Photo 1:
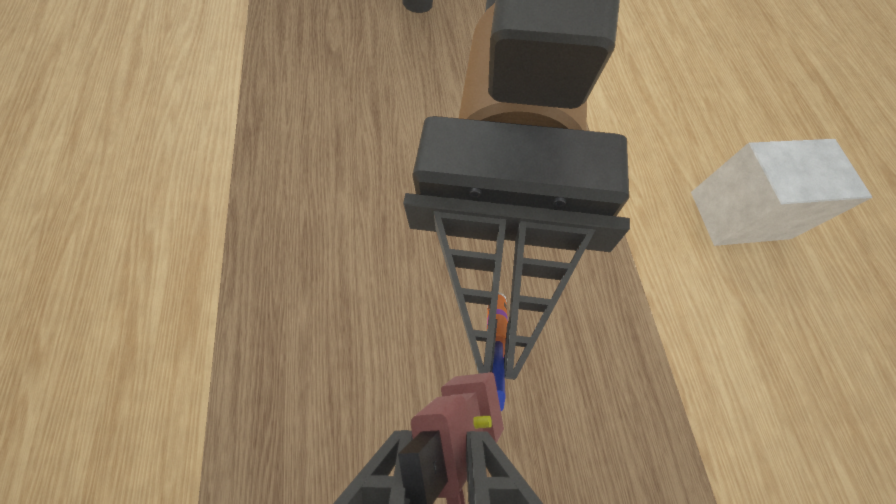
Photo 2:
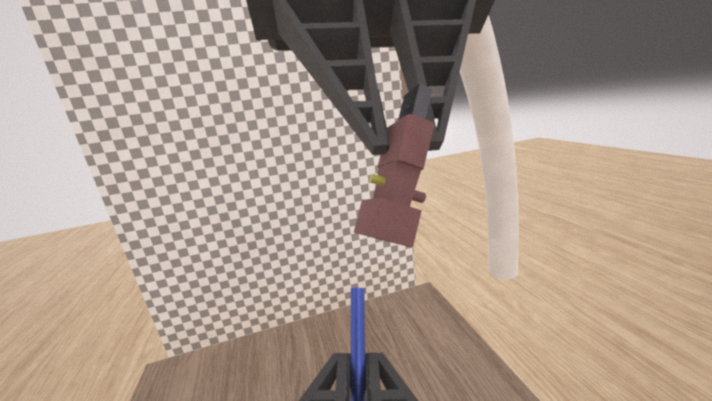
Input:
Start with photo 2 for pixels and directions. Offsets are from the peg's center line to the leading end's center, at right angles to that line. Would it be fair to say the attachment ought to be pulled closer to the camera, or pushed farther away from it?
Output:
pushed
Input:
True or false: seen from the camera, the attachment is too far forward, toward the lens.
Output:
True
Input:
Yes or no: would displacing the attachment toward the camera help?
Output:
No
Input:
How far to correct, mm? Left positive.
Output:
7.2 mm
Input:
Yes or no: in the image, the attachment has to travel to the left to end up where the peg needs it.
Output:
Yes
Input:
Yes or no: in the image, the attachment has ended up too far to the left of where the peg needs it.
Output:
No
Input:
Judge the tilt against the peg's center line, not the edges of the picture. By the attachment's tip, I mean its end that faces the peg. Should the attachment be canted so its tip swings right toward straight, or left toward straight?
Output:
Right
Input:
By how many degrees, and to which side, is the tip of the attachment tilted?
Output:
15° to the left
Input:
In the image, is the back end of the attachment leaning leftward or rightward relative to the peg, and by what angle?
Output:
Rightward, 15°
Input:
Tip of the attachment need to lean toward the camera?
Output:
Yes
